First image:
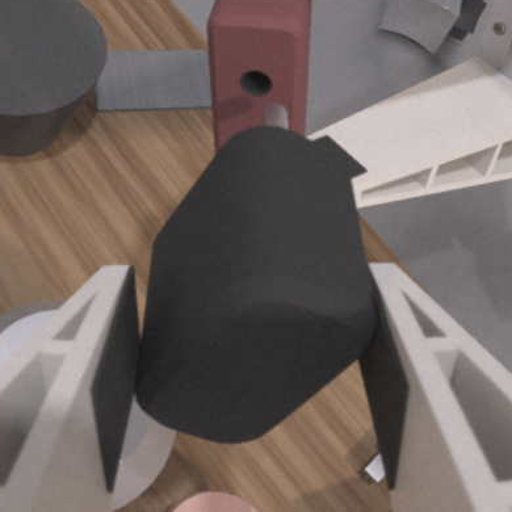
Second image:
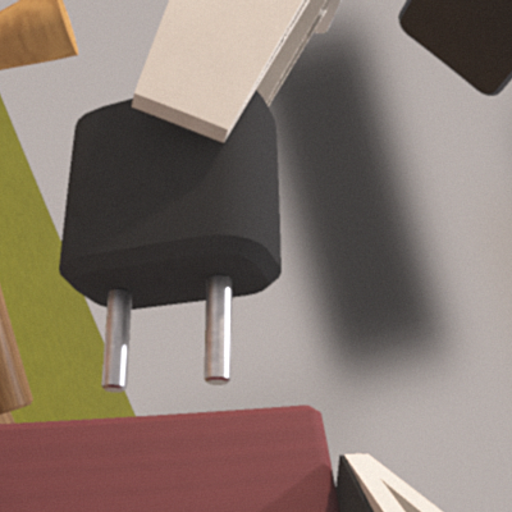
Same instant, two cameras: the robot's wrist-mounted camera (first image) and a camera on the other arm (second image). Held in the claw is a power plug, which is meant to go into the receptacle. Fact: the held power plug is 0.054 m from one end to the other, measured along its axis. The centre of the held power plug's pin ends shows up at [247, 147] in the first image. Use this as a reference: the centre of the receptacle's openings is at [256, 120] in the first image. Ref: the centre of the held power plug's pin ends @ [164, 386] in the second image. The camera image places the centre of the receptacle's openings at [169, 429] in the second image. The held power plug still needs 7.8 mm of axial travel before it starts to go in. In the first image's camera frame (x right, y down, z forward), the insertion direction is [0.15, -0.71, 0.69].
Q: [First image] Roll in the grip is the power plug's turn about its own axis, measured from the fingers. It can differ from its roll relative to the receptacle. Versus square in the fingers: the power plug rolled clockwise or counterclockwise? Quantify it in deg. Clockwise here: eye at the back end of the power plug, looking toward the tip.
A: clockwise, 32 deg

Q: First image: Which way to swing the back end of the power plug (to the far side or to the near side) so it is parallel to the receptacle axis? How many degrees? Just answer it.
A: far side, 9 deg

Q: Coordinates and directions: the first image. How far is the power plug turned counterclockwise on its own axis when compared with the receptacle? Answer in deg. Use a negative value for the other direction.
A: -32

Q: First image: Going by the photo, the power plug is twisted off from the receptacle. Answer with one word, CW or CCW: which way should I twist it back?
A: CCW

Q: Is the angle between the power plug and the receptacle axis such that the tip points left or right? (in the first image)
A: left

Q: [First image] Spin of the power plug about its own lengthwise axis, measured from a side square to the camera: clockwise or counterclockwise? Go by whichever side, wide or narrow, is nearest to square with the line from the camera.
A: clockwise

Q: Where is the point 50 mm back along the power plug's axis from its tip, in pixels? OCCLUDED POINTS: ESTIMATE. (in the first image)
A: [249, 361]

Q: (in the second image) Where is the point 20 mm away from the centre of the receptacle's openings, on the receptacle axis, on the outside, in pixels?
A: [156, 320]

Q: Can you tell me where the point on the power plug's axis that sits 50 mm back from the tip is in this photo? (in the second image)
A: [174, 135]

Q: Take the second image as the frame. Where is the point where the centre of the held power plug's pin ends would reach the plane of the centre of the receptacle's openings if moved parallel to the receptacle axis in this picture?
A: [169, 430]

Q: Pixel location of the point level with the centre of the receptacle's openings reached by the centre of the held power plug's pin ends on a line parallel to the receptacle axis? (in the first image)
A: [253, 120]

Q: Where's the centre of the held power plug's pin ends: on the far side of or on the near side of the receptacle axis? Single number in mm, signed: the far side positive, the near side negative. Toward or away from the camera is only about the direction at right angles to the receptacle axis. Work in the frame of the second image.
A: 0

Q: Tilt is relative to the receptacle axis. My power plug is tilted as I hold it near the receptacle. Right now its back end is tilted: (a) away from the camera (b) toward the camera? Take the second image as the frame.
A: b
